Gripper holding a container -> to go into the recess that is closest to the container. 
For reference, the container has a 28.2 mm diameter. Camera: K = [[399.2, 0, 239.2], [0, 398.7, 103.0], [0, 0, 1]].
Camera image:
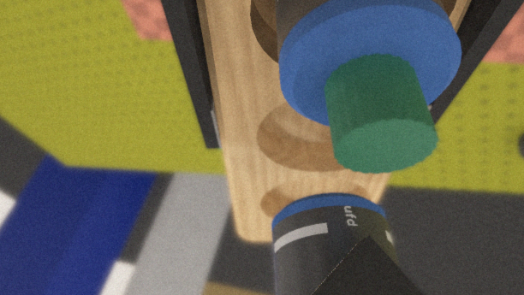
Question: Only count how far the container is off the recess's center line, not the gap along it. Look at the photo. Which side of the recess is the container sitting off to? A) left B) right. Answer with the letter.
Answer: A

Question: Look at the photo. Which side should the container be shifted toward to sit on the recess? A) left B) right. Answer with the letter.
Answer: B

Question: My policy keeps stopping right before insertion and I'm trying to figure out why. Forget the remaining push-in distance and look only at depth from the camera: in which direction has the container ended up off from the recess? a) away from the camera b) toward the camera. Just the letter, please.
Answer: a

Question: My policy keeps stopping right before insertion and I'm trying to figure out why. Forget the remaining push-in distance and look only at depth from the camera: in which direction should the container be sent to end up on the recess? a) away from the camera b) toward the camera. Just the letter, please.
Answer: b

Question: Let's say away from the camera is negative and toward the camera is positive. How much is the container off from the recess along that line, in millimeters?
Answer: -7.4 mm

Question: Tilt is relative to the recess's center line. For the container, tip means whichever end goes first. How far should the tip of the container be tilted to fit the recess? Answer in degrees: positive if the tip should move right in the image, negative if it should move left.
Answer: +2°

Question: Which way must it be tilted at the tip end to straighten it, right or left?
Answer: right
